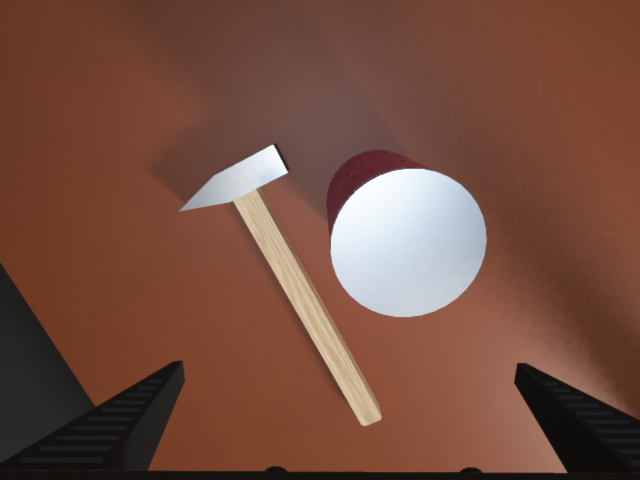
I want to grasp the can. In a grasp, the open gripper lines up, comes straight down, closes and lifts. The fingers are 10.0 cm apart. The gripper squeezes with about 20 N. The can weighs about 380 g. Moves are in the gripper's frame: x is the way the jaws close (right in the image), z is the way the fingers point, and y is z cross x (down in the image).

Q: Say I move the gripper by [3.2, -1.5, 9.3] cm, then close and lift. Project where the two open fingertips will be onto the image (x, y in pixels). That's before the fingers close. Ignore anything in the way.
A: [303, 235] and [498, 237]

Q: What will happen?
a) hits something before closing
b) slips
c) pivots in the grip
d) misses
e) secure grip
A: e
